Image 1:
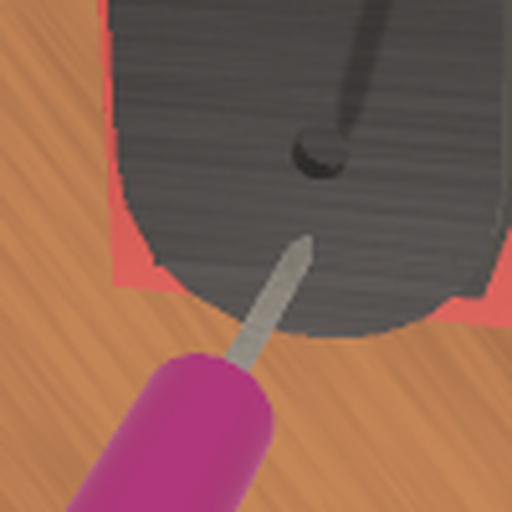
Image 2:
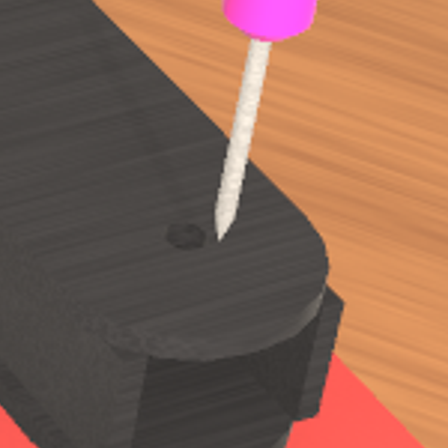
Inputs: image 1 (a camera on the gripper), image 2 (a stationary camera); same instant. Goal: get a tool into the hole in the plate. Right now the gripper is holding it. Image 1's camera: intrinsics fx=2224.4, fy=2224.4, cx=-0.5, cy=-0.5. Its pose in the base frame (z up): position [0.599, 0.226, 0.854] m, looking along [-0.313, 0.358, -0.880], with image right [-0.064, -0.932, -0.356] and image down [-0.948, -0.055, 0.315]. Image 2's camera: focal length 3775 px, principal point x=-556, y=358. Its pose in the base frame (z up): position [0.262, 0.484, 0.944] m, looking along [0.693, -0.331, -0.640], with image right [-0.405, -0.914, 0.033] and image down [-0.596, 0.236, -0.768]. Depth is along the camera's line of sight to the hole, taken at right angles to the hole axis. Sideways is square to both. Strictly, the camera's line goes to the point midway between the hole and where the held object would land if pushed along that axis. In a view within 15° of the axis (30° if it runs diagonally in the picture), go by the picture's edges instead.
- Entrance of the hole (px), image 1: x=319, y=152
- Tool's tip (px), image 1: x=309, y=237
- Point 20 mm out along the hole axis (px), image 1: x=257, y=253
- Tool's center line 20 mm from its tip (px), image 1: x=245, y=348
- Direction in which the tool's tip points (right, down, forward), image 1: [0.36, -0.31, 0.88]
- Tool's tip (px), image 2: x=219, y=238
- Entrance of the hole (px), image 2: x=185, y=236
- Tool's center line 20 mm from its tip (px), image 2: x=250, y=90
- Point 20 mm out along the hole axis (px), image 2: x=215, y=90
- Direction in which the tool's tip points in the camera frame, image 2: [-0.03, 0.77, 0.64]
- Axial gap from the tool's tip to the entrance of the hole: 4 mm
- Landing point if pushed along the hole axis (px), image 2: x=213, y=266
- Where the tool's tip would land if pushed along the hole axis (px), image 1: x=320, y=218
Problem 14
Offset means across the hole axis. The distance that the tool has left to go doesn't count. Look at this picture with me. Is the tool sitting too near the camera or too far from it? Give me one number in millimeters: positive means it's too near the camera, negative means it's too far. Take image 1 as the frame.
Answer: -5 mm
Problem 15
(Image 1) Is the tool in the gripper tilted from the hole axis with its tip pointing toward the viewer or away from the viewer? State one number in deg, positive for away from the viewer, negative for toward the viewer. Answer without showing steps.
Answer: 0.0
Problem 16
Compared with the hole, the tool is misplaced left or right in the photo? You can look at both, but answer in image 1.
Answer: Right
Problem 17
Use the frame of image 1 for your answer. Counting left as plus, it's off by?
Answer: -3 mm
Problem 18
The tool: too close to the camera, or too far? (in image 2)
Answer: Too close
